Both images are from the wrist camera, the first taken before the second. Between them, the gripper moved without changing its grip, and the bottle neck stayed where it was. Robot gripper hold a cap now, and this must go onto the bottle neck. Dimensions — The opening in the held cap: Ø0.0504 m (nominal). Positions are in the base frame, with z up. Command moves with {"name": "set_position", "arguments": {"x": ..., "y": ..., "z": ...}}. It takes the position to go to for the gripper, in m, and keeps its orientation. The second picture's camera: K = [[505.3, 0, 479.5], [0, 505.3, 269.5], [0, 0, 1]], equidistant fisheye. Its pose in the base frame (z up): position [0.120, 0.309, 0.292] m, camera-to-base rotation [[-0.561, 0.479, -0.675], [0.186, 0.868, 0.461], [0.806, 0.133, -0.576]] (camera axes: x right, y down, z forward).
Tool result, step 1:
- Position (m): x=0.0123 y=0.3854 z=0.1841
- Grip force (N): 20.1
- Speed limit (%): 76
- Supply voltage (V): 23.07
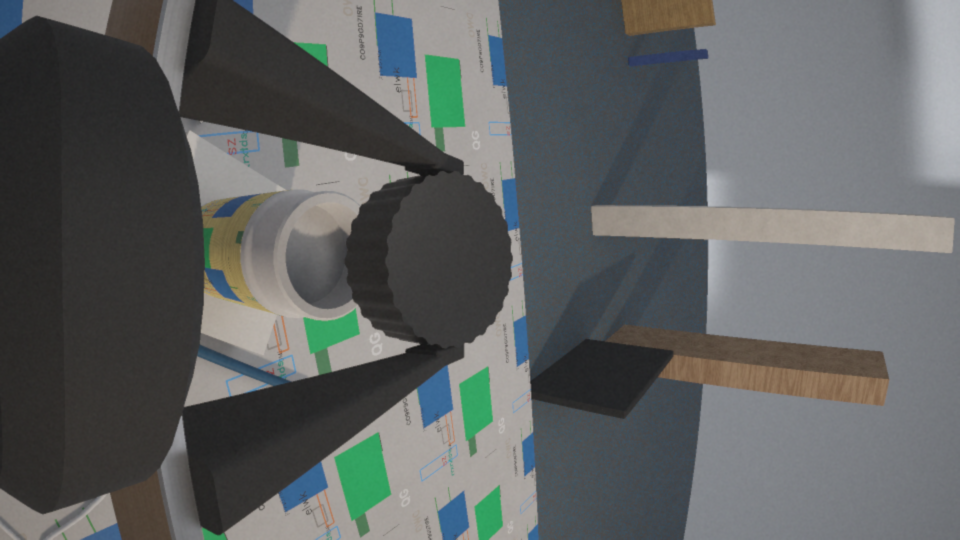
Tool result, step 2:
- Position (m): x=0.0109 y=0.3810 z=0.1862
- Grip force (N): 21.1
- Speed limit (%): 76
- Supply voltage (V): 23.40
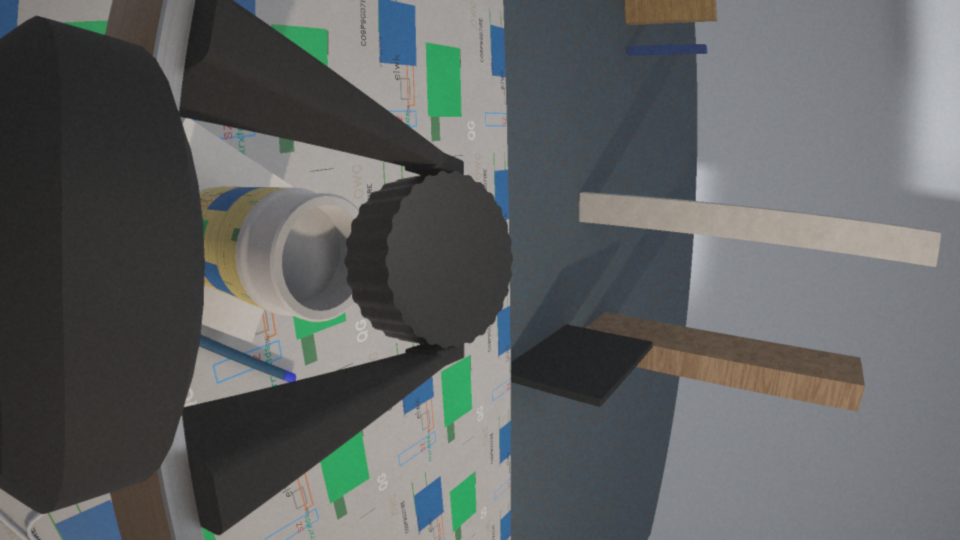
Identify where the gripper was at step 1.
x=0.0123 y=0.3854 z=0.1841
